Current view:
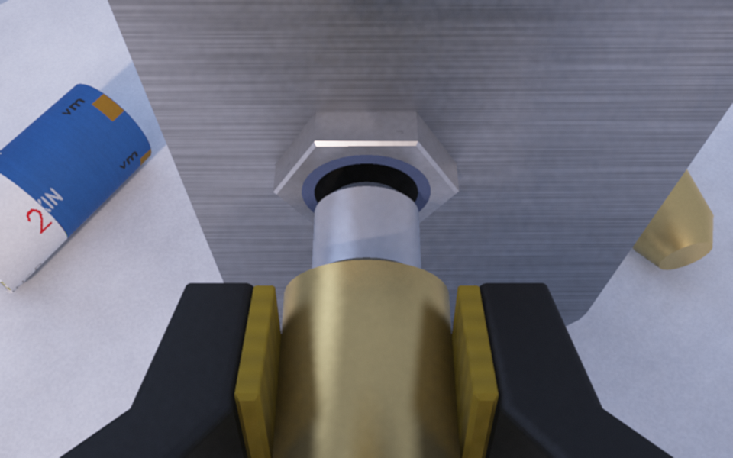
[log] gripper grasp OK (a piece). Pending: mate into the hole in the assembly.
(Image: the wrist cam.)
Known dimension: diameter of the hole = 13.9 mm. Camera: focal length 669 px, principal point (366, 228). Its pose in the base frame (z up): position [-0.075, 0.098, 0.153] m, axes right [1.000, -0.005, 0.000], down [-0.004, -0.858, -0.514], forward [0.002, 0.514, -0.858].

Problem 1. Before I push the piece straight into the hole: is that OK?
Yes. It's lined up and straight, so push it straight in.
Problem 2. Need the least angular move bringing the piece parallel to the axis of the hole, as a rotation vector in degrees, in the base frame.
[0, 0, 0]
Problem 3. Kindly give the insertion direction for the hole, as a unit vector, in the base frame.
[0.00, 1.00, 0.00]
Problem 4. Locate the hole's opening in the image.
(366, 194)
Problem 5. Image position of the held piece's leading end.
(366, 202)
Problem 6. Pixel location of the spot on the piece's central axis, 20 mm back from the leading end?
(366, 345)
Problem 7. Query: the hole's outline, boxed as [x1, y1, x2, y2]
[314, 163, 418, 221]
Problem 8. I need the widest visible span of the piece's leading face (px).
72
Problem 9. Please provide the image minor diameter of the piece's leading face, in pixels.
39
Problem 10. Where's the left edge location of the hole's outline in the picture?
(314, 194)
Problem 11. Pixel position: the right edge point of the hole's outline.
(418, 193)
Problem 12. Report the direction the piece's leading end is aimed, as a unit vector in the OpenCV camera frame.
[0.00, -0.86, 0.51]
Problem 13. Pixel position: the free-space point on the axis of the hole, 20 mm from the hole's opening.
(366, 334)
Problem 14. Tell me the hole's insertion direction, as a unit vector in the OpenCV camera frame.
[0.00, -0.86, 0.51]
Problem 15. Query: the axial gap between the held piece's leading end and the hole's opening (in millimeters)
1.3
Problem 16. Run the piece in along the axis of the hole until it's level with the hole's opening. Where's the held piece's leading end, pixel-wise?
(366, 194)
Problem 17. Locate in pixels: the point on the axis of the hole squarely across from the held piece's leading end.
(366, 202)
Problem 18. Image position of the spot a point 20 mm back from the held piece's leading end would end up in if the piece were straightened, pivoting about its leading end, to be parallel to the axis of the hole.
(367, 345)
